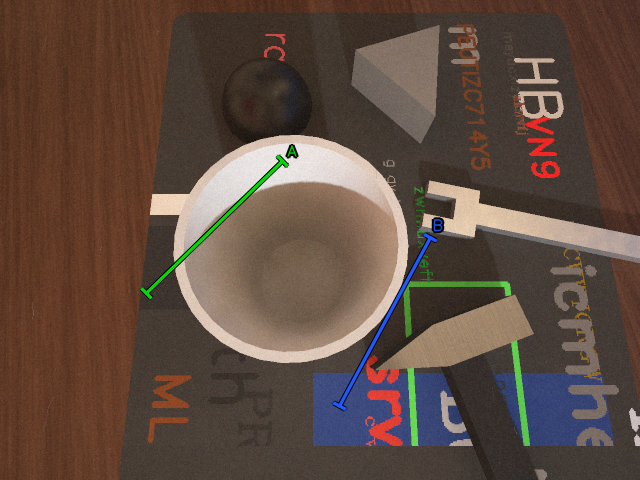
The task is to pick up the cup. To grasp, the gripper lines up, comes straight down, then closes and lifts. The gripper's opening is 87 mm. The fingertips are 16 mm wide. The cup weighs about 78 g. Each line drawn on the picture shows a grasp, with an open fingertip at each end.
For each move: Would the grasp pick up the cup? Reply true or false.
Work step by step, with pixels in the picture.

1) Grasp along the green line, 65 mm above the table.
Open fingertips: (146, 293) and (282, 161)
Way in: clear.
The fingers overlap it by 38 mm from their tips.
They meet a corner or a slope.
That's too steep for friction to hold.
Answer: false
